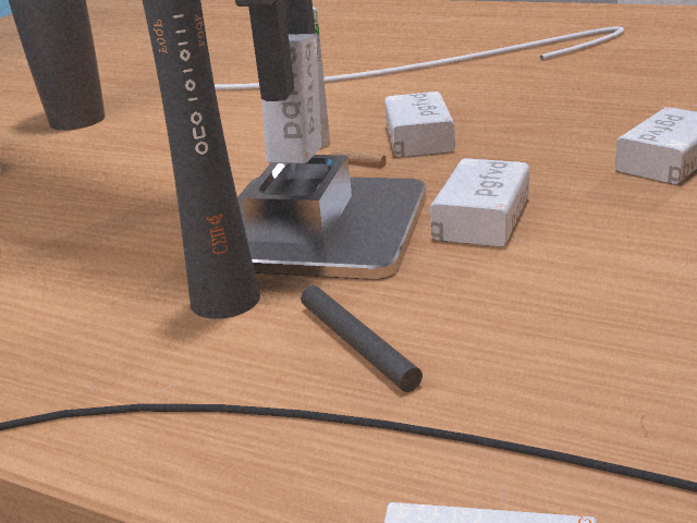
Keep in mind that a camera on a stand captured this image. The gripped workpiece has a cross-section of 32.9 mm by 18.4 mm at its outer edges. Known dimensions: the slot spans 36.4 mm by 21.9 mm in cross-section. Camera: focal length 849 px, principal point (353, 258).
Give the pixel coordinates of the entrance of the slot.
(297, 175)

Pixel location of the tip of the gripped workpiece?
(294, 155)

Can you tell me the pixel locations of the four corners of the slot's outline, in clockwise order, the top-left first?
(286, 159), (331, 160), (309, 193), (260, 192)

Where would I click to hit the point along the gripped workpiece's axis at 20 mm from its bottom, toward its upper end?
(292, 109)

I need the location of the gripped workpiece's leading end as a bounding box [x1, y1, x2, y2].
[266, 147, 321, 163]

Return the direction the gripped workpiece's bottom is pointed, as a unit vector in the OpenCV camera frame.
[0.03, 0.94, 0.34]

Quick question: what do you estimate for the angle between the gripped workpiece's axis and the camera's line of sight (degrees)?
78°

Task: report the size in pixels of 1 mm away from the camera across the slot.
0.9

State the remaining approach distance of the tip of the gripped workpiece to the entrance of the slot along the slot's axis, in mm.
9.1 mm

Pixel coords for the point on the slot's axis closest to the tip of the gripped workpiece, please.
(294, 156)

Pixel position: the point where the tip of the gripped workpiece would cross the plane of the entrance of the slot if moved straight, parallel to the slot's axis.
(297, 174)

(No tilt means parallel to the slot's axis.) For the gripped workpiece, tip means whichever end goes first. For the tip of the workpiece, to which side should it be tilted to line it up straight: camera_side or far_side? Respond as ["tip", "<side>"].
["tip", "far_side"]

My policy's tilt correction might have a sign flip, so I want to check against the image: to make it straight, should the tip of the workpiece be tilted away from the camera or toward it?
The tip should be tilted away from the camera.

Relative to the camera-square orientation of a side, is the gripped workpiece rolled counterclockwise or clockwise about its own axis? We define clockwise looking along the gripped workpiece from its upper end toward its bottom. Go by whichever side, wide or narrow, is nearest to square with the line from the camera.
Clockwise

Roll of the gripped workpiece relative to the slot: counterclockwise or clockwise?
Counterclockwise

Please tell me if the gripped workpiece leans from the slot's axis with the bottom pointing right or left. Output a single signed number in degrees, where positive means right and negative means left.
-4

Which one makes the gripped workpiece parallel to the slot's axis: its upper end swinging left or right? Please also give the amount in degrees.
Left, 4°
